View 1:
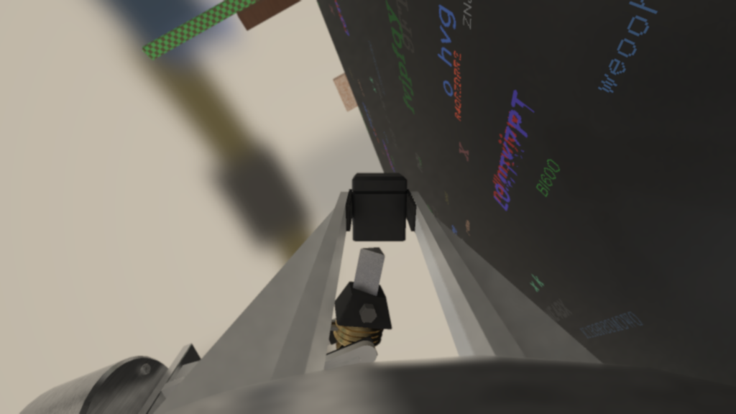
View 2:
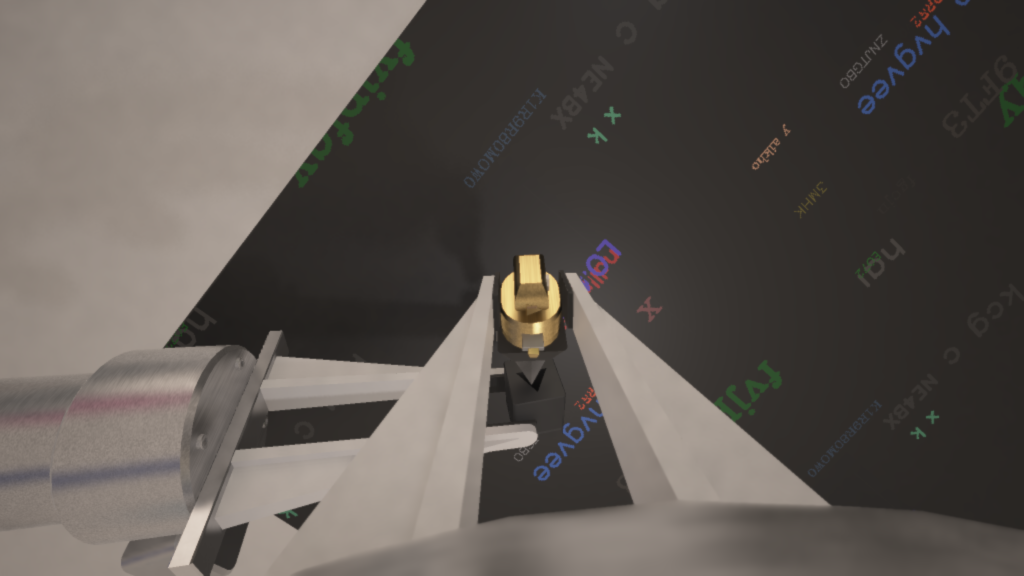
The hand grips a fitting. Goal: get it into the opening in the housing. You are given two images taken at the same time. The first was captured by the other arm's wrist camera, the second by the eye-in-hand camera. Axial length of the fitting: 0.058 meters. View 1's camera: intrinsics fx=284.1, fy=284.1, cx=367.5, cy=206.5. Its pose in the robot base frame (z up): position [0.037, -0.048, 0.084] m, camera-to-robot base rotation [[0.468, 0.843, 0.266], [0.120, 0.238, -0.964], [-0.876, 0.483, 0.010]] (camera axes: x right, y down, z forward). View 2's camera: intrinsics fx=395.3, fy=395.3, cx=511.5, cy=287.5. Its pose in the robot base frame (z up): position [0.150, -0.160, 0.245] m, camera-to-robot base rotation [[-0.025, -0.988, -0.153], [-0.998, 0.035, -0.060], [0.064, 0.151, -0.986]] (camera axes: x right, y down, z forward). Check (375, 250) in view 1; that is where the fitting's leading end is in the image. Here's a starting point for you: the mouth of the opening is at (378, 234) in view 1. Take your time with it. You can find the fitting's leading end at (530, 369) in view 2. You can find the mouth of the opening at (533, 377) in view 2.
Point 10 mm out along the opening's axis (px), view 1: (378, 254)
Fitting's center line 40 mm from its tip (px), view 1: (359, 324)
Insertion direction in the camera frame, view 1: [0.00, -0.98, -0.20]
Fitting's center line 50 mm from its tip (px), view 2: (530, 287)
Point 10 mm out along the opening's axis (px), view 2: (533, 361)
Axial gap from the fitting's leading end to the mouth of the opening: 7 mm
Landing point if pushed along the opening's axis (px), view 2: (530, 381)
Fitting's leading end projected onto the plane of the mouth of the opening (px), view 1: (375, 235)
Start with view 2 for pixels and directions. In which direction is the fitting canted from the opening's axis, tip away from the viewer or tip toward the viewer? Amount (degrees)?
Away, 11°
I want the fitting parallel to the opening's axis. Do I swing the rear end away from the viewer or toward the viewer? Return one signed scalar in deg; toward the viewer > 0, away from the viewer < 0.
-11
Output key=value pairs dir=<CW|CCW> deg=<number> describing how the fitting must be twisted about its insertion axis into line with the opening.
dir=CCW deg=10
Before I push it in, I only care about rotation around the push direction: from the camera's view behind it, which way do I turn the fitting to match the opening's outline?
Counterclockwise
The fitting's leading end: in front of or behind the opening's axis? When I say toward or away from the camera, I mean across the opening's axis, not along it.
In front
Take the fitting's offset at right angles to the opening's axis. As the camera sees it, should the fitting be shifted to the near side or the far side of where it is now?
the far side
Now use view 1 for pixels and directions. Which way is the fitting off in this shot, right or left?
It's off to the left.
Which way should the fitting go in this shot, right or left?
It should go right.
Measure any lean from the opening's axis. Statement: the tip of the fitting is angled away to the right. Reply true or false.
true
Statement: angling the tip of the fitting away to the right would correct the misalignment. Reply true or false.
false
